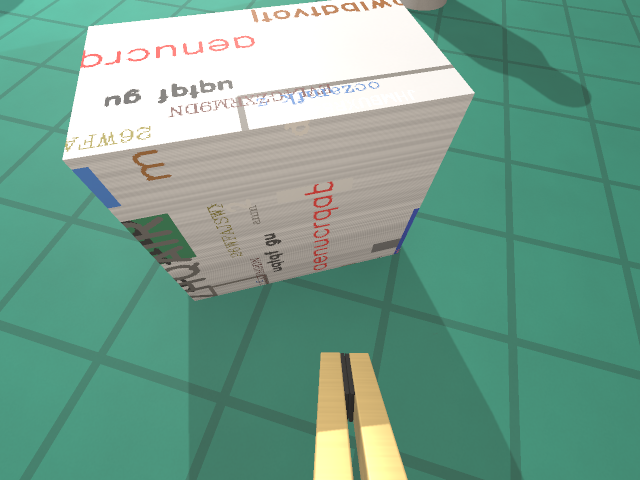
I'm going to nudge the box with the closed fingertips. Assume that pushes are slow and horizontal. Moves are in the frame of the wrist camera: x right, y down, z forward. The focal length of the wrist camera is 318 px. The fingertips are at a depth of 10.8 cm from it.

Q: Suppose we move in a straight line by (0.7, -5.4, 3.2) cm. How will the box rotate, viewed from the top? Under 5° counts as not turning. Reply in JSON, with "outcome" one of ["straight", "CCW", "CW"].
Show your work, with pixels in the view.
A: The push goes from (344, 365) to (353, 213).
In the view, it goes mostly up.
The center of mass is at (281, 167). Projected to the push's height, it's at (285, 199).
The push's line passes right of the center of mass.
Pushing up, right of the center of mass, turns it counterclockwise.
Answer: {"outcome": "CCW"}

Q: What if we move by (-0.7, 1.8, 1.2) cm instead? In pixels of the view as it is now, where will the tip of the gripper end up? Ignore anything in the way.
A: (322, 401)
